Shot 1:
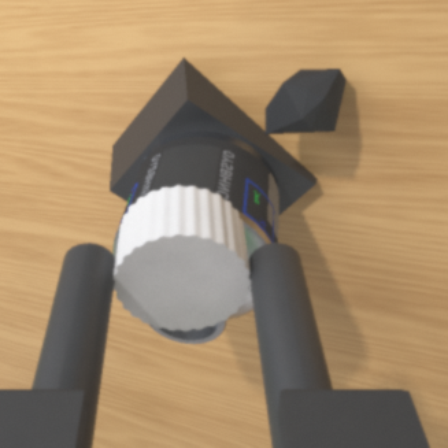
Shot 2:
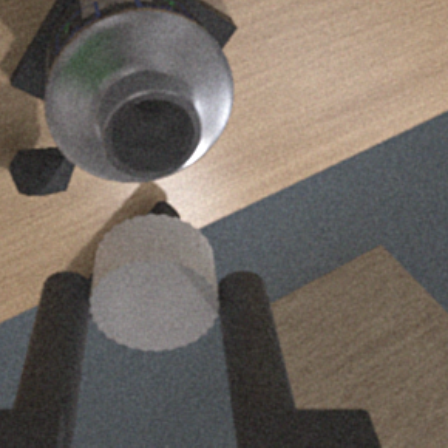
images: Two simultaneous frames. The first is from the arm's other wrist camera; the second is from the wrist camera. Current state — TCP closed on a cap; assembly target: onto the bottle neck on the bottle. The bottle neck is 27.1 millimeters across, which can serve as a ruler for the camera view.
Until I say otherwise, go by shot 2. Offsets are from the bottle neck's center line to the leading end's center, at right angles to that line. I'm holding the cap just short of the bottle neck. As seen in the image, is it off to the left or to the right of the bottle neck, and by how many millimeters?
To the left, 8.6 mm

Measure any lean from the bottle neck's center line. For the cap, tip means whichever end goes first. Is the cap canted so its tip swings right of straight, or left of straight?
Right

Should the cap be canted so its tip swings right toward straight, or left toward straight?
Left

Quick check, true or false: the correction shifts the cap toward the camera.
True

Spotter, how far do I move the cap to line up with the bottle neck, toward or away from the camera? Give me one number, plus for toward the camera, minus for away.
+38.3 mm
